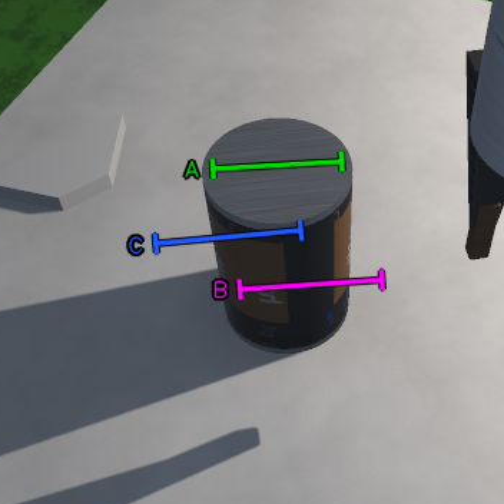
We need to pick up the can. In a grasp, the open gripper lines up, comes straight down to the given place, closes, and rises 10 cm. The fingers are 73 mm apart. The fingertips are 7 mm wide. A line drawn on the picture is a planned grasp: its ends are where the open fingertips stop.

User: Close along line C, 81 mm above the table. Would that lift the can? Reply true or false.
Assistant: false
